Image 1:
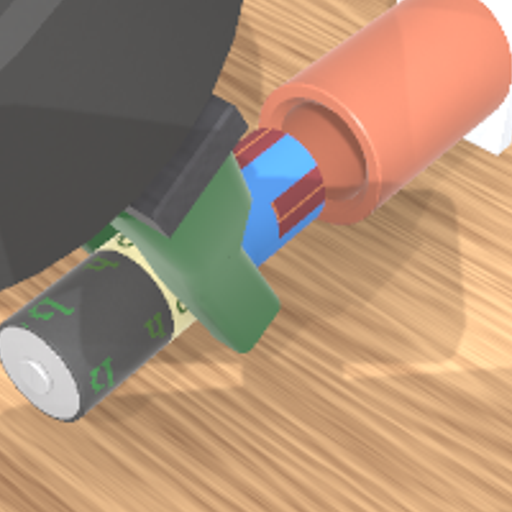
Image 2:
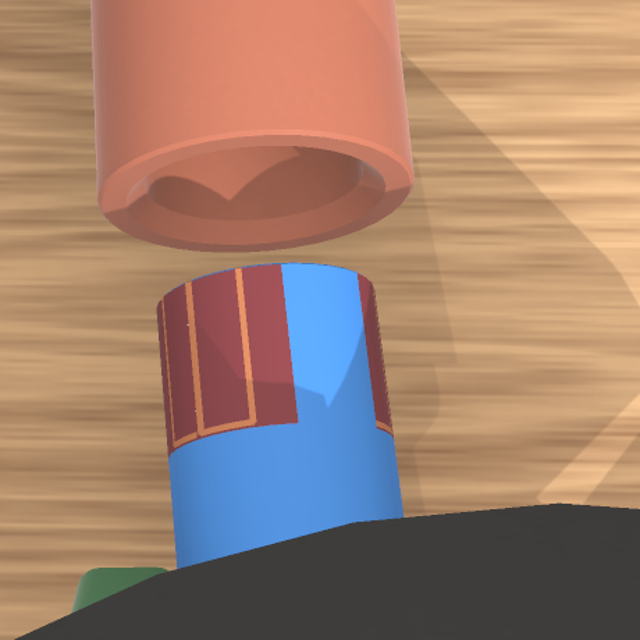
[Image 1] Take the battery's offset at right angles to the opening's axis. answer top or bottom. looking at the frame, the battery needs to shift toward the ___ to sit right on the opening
bottom
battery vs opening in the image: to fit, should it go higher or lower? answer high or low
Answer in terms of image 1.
low
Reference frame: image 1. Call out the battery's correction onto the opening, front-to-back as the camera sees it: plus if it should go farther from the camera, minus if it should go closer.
+1.6 mm
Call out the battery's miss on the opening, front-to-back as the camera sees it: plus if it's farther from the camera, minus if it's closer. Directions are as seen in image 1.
-1.6 mm
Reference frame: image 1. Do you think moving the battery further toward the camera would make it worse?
Yes
